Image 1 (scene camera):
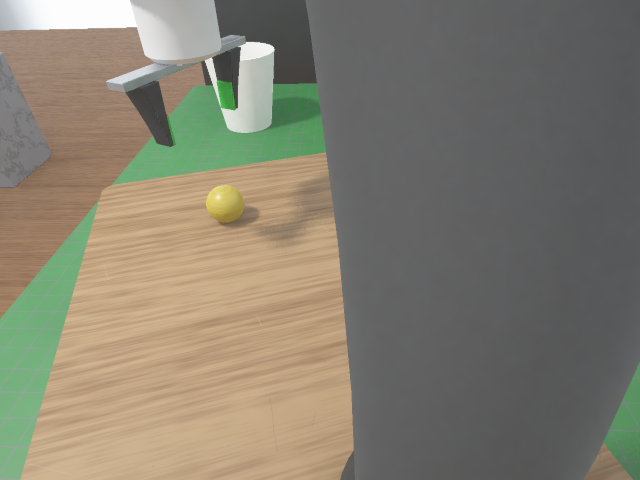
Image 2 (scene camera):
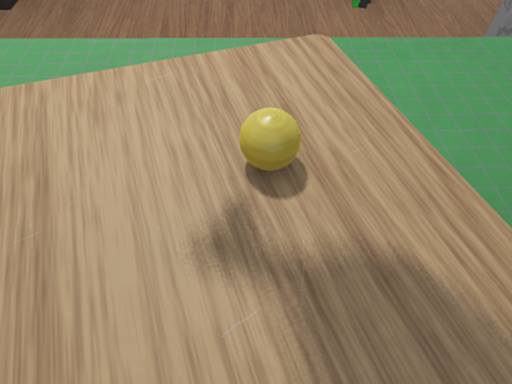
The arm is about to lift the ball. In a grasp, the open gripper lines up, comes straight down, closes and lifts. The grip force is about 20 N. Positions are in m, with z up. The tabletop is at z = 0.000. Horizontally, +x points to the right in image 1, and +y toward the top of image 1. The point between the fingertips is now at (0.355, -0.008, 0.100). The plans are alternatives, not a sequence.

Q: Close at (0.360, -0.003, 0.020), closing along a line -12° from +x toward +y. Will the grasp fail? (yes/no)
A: no

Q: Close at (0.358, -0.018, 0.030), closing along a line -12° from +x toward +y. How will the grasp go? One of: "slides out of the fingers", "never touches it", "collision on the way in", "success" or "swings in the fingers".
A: slides out of the fingers

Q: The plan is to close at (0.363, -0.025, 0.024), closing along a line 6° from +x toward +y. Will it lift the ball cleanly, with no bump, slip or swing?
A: No.

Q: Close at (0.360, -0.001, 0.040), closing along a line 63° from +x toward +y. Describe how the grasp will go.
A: The fingers miss it, and close on air.

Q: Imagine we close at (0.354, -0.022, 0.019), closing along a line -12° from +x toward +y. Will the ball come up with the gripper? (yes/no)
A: no

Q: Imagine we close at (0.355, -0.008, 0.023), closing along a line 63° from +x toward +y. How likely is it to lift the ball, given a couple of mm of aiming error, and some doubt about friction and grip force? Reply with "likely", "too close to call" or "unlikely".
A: too close to call

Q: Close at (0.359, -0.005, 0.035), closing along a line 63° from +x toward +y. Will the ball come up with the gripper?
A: No.

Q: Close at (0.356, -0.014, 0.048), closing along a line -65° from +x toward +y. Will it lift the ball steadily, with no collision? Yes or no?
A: No
